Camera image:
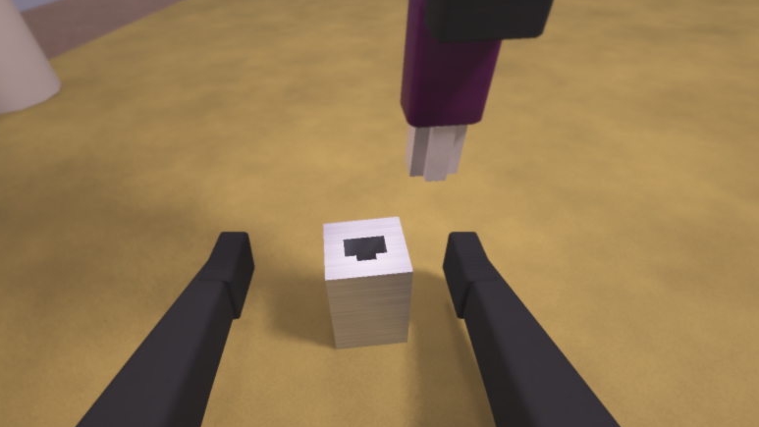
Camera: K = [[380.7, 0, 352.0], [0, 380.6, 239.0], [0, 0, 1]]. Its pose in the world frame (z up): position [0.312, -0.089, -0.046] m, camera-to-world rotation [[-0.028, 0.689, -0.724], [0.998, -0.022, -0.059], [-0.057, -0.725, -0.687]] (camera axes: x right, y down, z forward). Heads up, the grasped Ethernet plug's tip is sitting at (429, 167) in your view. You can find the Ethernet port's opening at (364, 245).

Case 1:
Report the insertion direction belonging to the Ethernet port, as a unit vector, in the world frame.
[0.00, 0.00, -1.00]
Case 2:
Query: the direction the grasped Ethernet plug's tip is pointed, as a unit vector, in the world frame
[-0.07, -0.04, -1.00]
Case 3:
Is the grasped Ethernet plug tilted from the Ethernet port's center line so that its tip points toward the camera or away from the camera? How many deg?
away, 4.0°
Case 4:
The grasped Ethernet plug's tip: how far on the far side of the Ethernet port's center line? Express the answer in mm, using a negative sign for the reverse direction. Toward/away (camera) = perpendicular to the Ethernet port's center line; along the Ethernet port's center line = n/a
3
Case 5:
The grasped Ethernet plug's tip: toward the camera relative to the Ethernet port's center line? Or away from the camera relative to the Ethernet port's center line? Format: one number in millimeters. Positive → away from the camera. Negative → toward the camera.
3
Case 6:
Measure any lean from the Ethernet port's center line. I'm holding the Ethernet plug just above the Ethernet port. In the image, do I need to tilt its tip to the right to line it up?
Yes
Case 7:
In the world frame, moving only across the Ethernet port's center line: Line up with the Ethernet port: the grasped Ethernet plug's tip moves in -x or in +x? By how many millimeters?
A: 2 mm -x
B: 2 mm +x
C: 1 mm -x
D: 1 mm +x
B
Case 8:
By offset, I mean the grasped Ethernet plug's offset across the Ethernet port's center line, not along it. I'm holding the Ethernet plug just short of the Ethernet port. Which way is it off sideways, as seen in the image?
Right.
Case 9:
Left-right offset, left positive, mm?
-17 mm
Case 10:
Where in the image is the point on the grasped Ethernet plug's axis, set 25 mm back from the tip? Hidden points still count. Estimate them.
(446, 66)
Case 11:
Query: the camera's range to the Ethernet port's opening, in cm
11.2 cm
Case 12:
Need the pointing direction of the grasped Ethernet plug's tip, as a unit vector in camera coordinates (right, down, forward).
[0.01, 0.67, 0.74]
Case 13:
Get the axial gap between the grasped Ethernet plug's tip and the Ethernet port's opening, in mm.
25 mm
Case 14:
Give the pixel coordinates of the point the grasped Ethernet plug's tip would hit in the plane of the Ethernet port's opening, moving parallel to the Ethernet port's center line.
(422, 239)
